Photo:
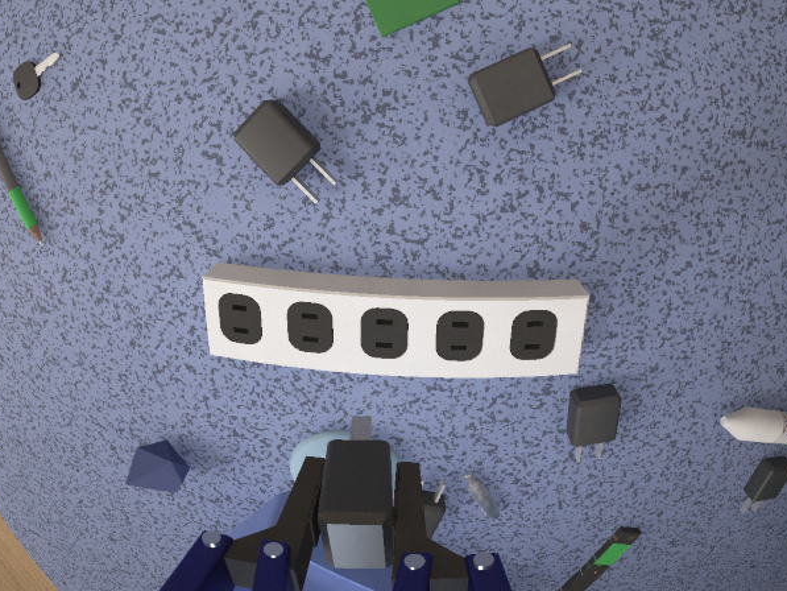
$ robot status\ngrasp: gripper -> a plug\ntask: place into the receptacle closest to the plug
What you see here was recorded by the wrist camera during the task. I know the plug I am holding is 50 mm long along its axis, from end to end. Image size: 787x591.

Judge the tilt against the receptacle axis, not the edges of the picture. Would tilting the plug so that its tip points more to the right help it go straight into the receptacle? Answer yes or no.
yes
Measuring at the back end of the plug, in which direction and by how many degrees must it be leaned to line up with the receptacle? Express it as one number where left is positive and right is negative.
+4°
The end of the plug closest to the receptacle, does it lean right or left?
It leans left.
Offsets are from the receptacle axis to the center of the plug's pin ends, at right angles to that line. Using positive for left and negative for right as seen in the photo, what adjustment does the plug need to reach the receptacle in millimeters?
-2 mm
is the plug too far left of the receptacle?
yes
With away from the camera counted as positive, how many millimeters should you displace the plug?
3 mm
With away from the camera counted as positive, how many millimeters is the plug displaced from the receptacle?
-3 mm
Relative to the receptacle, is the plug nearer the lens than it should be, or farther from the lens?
Nearer
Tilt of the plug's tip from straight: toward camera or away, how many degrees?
Toward, 2°
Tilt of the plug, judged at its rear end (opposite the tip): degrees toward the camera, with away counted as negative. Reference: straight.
-2°
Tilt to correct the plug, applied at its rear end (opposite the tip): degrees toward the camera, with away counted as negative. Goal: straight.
2°
